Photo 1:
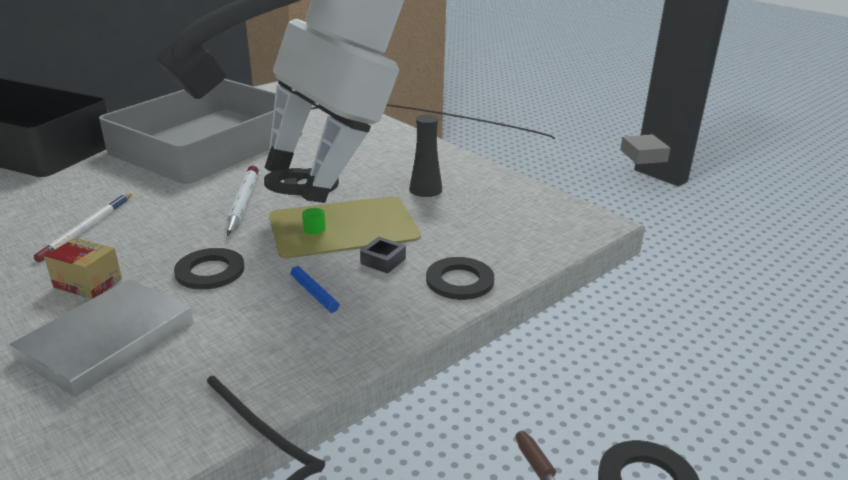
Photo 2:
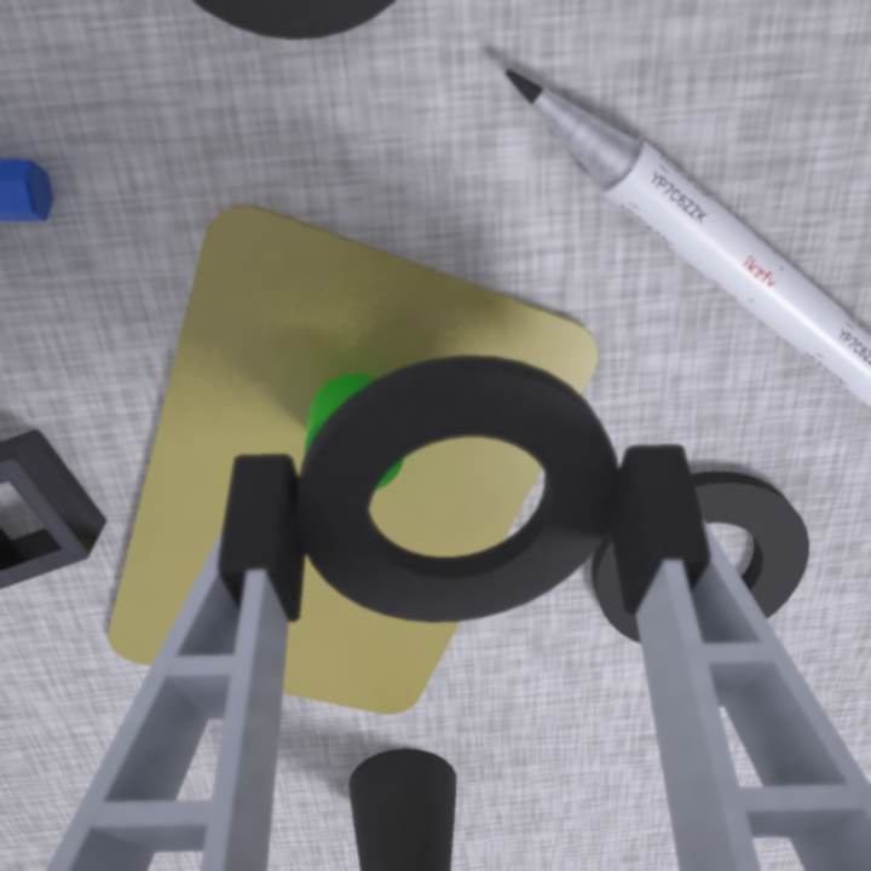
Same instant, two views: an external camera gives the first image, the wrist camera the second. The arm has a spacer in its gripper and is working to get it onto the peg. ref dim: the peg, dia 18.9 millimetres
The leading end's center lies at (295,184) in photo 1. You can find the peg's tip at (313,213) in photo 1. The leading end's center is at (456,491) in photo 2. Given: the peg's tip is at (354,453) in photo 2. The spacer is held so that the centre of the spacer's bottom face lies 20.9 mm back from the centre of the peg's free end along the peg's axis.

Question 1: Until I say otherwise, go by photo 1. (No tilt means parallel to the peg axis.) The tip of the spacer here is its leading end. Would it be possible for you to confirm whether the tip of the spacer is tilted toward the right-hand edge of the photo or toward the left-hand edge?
It is tilted toward the left-hand edge.
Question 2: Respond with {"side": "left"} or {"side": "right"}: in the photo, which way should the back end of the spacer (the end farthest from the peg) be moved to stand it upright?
{"side": "left"}
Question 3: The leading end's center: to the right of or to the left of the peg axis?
Left
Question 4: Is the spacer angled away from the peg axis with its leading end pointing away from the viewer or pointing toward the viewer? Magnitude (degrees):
6 degrees toward
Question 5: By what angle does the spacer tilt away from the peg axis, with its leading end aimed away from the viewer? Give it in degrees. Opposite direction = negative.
-6
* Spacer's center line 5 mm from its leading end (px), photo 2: (461,512)
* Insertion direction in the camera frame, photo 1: [-0.02, 0.86, 0.50]
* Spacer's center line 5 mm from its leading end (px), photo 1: (295,178)
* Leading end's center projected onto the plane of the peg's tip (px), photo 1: (297,206)
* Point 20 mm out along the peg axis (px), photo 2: (351,516)
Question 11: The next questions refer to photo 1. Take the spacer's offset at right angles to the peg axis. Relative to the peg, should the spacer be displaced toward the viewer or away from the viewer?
Toward the viewer
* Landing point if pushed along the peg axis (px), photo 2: (446,428)
